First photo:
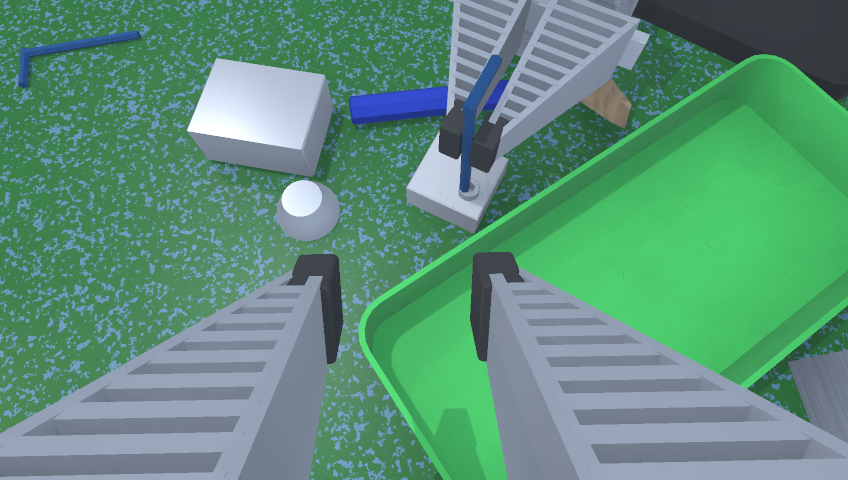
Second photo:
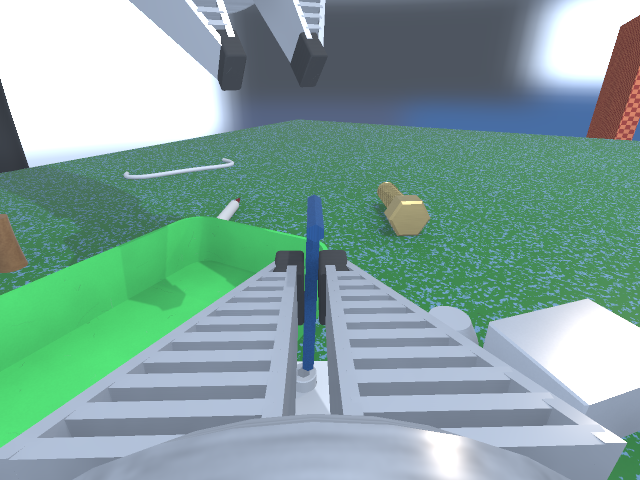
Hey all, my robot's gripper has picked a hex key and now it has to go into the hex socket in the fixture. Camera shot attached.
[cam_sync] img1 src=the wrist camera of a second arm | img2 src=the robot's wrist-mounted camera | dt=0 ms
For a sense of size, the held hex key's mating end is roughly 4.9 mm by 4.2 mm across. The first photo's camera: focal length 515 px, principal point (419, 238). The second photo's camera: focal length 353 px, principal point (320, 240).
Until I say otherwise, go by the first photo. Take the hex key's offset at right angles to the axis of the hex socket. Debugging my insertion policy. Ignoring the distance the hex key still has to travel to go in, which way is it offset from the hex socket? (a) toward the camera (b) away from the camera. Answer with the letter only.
a

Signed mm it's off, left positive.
2 mm

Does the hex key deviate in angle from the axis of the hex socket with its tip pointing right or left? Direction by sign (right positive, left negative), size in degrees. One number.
3

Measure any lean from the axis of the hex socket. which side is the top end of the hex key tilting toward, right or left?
left
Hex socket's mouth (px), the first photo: (469, 186)
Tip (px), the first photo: (464, 188)
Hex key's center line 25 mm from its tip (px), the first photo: (466, 162)
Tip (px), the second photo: (307, 367)
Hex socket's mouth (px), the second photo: (303, 371)
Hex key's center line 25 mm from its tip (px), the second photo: (310, 313)
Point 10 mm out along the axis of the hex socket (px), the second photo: (302, 351)
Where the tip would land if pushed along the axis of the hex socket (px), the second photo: (307, 367)
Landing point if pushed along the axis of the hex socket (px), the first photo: (464, 189)
